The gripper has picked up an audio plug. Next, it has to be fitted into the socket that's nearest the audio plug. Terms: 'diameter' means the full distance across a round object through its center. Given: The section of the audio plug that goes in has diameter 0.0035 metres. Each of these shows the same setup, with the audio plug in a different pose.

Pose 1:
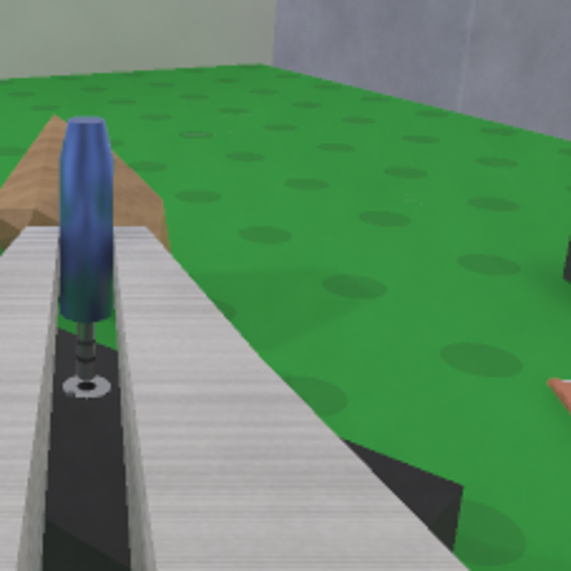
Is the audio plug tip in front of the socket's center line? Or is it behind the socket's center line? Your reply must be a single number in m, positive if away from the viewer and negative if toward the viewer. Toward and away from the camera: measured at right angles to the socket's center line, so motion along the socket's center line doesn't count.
-0.0054
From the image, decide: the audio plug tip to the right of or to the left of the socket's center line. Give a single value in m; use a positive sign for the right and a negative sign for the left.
0.0000

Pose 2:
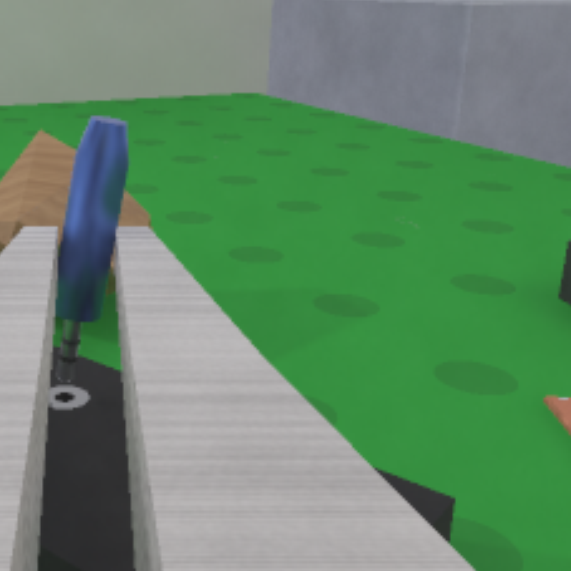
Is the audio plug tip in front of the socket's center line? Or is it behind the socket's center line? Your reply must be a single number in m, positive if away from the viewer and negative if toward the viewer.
0.0000
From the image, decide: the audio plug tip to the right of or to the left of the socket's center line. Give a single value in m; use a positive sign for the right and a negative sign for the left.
0.0000
